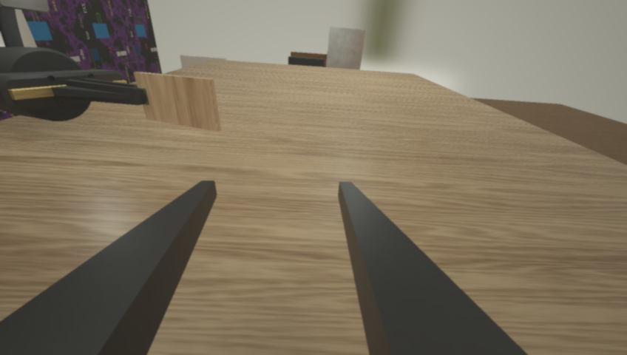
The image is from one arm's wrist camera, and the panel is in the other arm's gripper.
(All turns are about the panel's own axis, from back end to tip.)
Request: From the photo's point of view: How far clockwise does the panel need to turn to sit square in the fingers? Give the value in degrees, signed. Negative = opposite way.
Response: +3
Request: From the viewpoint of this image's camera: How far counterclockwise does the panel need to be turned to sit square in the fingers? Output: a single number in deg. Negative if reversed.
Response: -3
